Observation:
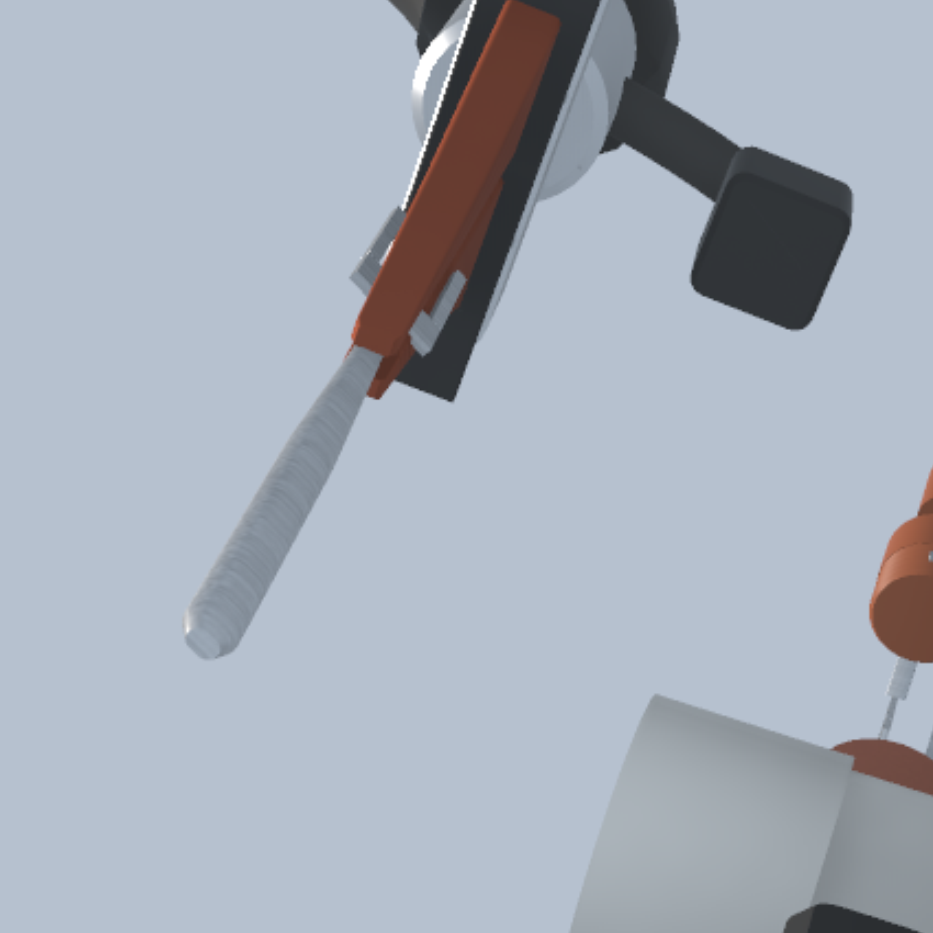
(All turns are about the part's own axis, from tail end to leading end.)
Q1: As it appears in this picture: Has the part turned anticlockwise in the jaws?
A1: no
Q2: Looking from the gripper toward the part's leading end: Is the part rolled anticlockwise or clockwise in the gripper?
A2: anticlockwise
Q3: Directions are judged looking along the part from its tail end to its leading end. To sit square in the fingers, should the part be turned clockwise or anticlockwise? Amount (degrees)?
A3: clockwise, 28.2 degrees
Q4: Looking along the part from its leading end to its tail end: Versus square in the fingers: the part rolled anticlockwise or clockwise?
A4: clockwise
